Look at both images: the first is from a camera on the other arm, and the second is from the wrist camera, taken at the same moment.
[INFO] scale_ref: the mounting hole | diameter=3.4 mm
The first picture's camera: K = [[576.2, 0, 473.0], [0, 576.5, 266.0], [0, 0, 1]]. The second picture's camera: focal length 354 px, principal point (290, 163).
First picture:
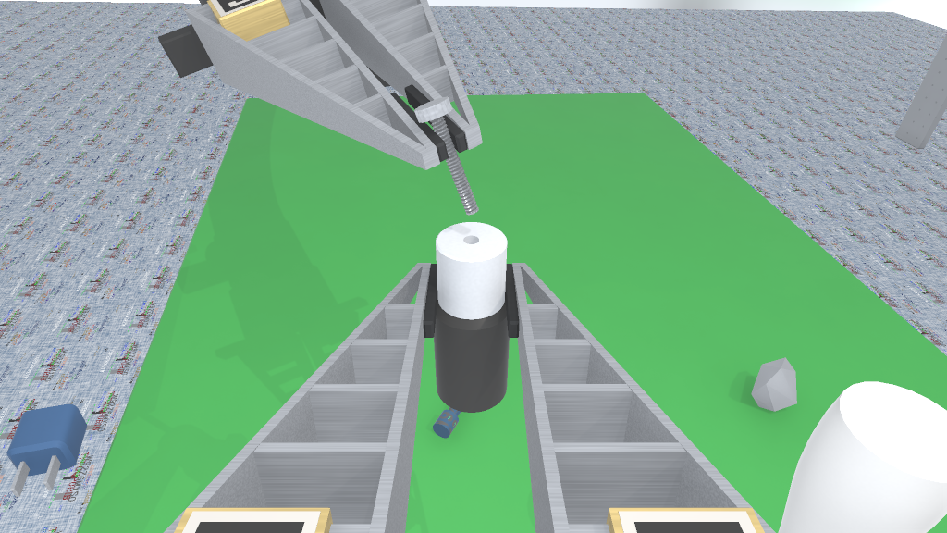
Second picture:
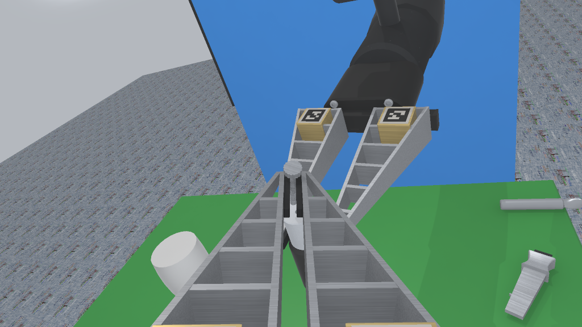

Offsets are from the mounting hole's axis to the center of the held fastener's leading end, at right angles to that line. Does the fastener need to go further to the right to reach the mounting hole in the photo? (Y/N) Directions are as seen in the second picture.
Y
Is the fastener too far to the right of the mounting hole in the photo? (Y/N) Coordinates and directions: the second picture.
N
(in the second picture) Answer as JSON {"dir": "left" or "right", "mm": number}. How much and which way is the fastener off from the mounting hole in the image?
{"dir": "left", "mm": 1.0}
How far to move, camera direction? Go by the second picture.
0.8 mm away from the camera.
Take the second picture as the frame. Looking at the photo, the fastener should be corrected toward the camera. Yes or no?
No
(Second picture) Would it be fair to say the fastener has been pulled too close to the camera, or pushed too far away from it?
pulled
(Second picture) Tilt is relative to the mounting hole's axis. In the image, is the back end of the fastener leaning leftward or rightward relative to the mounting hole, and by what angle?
Rightward, 10°
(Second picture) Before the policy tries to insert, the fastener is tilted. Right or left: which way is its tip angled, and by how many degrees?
Left, 10 degrees
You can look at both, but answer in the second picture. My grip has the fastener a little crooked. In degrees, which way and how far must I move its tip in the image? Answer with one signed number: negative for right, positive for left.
-10°
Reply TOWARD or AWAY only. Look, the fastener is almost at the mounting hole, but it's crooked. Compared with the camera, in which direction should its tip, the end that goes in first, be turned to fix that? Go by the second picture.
TOWARD
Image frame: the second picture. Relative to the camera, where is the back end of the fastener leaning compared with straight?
Toward the camera
